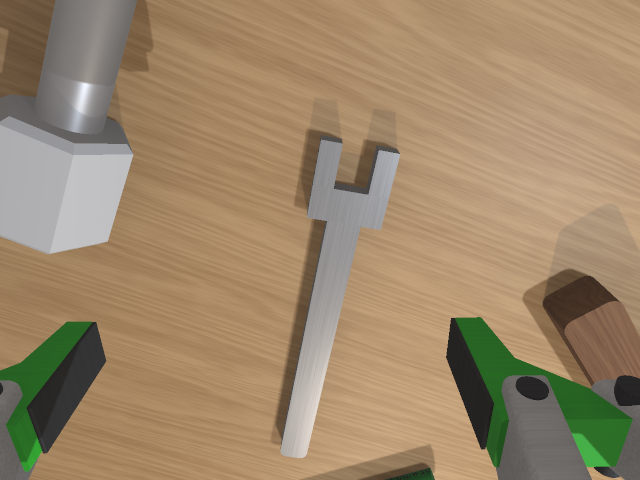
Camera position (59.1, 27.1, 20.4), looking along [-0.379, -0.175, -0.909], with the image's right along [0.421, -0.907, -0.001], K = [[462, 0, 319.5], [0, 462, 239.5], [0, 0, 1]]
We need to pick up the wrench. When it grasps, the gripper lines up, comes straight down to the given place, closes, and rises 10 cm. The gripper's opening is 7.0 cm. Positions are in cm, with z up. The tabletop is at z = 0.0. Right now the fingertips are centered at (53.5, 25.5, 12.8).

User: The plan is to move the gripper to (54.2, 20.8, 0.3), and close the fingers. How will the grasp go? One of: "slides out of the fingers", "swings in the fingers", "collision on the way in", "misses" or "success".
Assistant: collision on the way in

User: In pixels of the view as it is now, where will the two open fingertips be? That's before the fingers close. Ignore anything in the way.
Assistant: (322, 196) and (474, 194)
